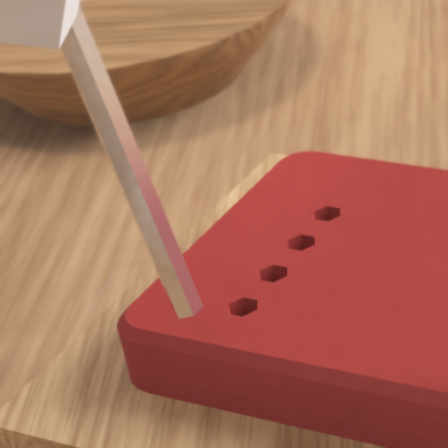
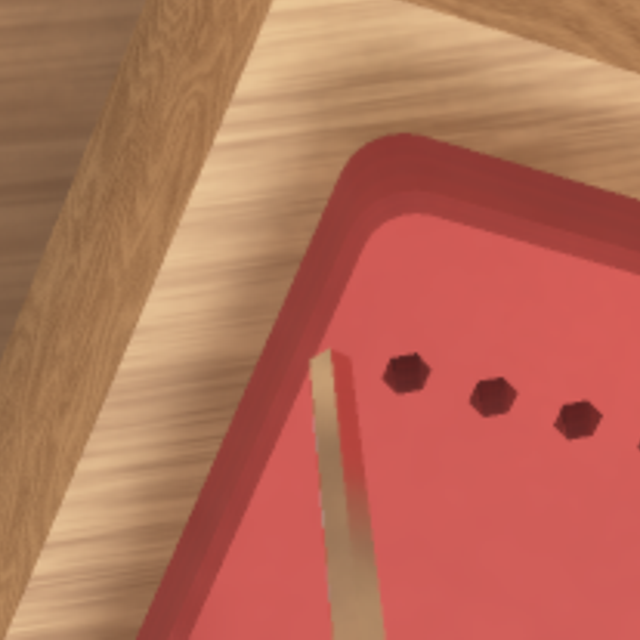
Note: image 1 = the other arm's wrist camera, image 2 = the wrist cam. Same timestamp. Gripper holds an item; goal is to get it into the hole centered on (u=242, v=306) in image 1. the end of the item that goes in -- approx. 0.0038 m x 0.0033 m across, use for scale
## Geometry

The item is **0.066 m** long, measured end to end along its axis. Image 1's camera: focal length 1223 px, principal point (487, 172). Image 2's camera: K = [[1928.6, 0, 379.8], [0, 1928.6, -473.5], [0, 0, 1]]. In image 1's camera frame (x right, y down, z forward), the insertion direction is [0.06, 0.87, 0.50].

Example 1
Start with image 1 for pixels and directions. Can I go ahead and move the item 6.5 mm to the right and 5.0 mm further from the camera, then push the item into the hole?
No. Tilt the item's tail end 8.5° to the right, pivoting on its tip. Roll it 22.4° clockwise, as seen from its tail end. Then make that move, and guide it straight in.
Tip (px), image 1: (189, 310)
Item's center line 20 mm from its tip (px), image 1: (131, 172)
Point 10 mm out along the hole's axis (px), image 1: (230, 241)
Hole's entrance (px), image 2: (406, 373)
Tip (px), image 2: (330, 368)
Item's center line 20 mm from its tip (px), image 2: (346, 529)
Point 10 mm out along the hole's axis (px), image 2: (421, 462)
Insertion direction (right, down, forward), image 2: [-0.10, -0.27, 0.96]
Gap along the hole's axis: 4.6 mm
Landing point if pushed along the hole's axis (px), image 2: (326, 330)
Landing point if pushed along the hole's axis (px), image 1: (195, 340)
